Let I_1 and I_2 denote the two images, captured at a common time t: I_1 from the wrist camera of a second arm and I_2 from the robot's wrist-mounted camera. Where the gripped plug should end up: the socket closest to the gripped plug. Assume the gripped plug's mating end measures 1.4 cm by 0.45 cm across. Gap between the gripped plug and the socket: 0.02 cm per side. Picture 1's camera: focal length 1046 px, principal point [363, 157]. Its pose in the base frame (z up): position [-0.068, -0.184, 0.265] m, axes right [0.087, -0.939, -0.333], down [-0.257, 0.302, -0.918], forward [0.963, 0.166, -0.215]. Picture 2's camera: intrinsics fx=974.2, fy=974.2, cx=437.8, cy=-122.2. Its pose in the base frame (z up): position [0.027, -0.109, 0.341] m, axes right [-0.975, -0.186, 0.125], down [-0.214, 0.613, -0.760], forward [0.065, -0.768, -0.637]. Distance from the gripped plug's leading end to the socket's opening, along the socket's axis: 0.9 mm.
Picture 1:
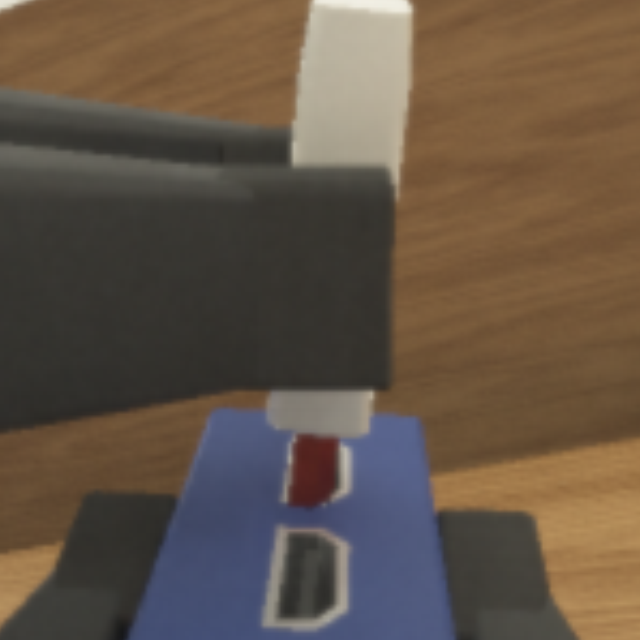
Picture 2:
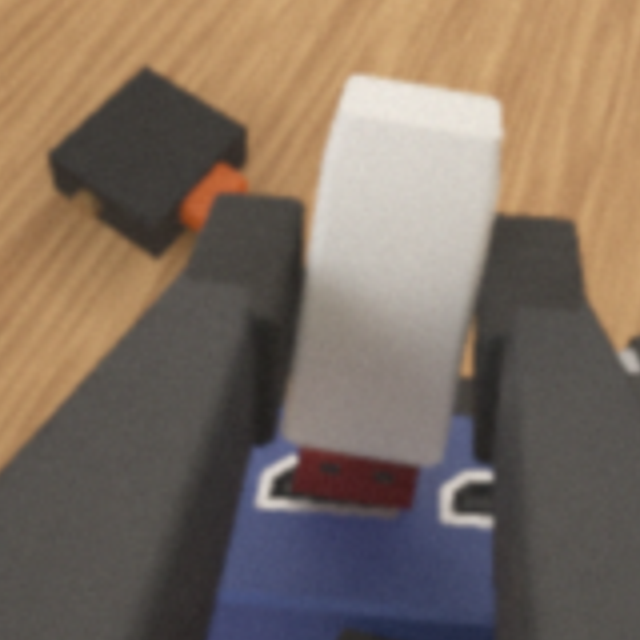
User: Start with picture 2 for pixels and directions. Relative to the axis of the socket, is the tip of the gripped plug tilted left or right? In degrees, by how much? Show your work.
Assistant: Tip at [353, 486]
30 mm back along its center line: [393, 265]
If it were straight, that would be at [363, 273]
The difference has a component of 30.3 px right
At about 9.24 px/mm, that's 30.3 / 9.24 = 3.3 mm
Its back end leans asin(3.3 / 30) = 6° that way, so its tip points left
So: Left, 6°
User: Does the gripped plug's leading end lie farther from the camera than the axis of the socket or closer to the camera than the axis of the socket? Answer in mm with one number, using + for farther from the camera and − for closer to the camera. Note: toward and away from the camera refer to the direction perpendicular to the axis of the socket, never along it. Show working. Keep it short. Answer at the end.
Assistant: Picture 2: tip at [353, 486], socket at [331, 485]
Picture 1: tip at [312, 471], socket at [318, 468]
Let g be the gap along the axis, d the offset away from picture 2's camera, and s the offset to the right in picture 2
s ≈ 2.7 mm
In picture 2 it looks -0.1 mm out along the axis: 0.65 g + 0.76 d - 0.01 s = -0.1
In picture 1 it looks -0.3 mm out along the axis: 0.91 g + 0.03 d - 0.42 s = -0.3
Solving: g = 0.9 mm, d = -0.9 mm
So: -0.9
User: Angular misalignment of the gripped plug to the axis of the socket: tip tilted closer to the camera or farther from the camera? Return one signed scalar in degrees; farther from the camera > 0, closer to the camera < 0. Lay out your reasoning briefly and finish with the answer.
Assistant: Tip at [353, 486]
30 mm back along its center line: [393, 265]
If it were straight, that would be at [363, 273]
The difference has a component of 10.0 px farther from the camera
At about 6.35 px/mm, that's 10.0 / 6.35 = 1.6 mm
Its back end leans asin(1.6 / 30) = 3° that way, so its tip points closer to the camera
So: -3
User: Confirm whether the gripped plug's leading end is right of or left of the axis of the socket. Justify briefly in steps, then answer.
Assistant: Tip at [353, 486], socket at [331, 485]
Gap along the axis ≈ 0.9 mm
Pushed straight in, it lands at [353, 491]
Its miss has a component of 22.7 px right
Scale that way ≈ 8.55 px/mm
Offset = 22.7 / 8.55 = 2.7 mm
So: Right
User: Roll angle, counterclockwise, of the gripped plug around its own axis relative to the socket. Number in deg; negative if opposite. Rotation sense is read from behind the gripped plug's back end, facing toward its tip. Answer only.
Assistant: 0
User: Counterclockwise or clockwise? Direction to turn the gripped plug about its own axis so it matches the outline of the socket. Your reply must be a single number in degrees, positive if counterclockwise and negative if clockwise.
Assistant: 0
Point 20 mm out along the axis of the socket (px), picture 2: [336, 349]
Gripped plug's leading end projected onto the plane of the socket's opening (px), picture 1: [312, 479]
